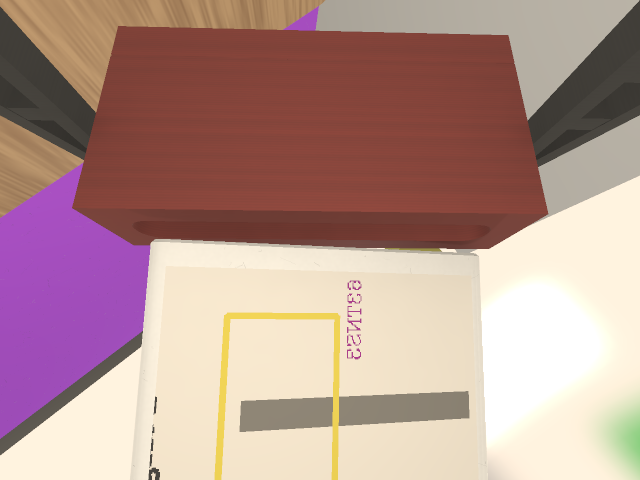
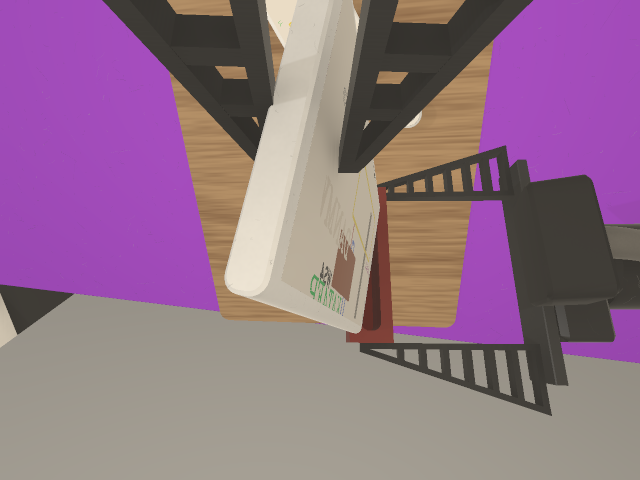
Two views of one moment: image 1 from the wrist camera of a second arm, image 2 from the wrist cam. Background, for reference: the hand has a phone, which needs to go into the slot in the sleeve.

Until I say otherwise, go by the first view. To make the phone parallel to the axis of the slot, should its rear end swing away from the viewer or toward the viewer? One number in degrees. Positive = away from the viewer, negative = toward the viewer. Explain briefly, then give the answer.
If it were straight, the phone would be seen about 73° from end-on
It's seen about 84° from end-on
Its rear end leans 84 - 73 = 11° away from the viewer, so its tip points toward the viewer
=> -11
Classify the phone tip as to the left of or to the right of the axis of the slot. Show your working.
Tip at x=328, y=248, slot at x=313, y=231
Gap along the axis ≈ 2.6 mm
Pushed straight in, it lands at x=328, y=236
Its miss has a component of 15.4 px to the right
Scale that way ≈ 4.77 px/mm
Offset = 15.4 / 4.77 = 3.2 mm
=> Right
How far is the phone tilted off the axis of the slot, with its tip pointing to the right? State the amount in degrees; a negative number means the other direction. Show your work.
Tip at x=328, y=248
30 mm back along its center line: x=325, y=397
If it were straight, that would be at x=329, y=404
The difference has a component of 2.9 px to the left
At about 5.22 px/mm, that's 2.9 / 5.22 = 0.6 mm
Its rear end leans asin(0.6 / 30) = 1° that way, so its tip points to the right
=> 1
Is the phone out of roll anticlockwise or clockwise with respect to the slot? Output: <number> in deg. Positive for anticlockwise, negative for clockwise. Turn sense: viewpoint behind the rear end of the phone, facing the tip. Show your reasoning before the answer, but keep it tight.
Across its tip, its midline runs from x=158, y=240 to x=470, y=254
Matched to the slot, that would run from x=169, y=244 to x=485, y=252
So it's rolled about 10° clockwise
=> -10
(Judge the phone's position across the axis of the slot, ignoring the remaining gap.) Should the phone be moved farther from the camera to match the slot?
No
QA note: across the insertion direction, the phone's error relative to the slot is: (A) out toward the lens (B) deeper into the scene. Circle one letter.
B
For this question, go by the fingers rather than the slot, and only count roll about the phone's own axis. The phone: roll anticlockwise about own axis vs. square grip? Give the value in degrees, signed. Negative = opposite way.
-11
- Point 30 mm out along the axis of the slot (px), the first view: x=311, y=390
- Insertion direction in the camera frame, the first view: [0.00, -0.95, 0.31]
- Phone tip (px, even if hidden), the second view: x=364, y=264
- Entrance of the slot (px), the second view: x=368, y=259
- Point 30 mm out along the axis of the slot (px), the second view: x=376, y=244
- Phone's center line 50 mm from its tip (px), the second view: x=352, y=234
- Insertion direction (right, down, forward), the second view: [0.03, 0.29, 0.96]
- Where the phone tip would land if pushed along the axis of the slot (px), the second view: x=363, y=265
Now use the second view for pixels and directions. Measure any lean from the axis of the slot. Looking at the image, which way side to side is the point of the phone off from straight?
Right
